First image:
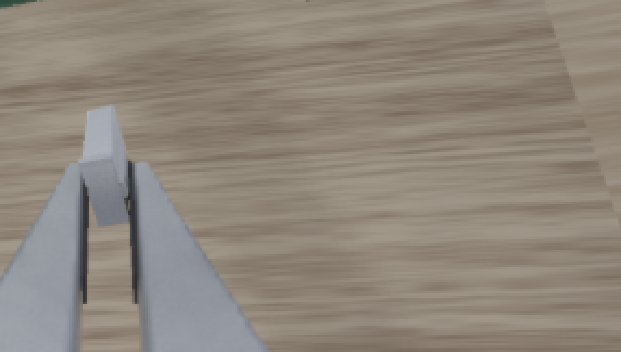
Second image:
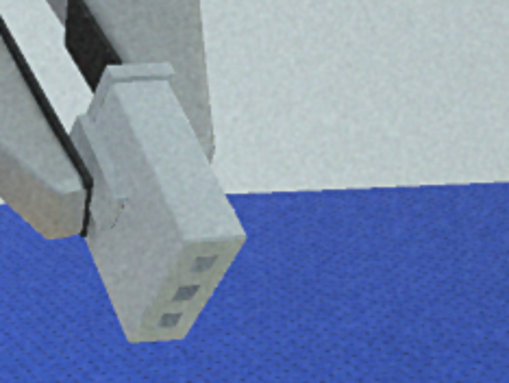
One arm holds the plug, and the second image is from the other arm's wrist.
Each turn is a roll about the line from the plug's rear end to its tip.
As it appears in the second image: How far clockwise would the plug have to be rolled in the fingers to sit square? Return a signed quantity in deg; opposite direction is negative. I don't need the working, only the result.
-14
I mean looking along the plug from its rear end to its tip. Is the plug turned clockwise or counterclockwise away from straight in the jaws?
Counterclockwise
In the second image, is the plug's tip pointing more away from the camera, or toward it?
Toward
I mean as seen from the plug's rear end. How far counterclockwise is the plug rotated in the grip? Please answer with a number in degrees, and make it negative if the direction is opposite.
14
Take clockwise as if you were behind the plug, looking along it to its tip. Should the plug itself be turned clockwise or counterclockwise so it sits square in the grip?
Clockwise
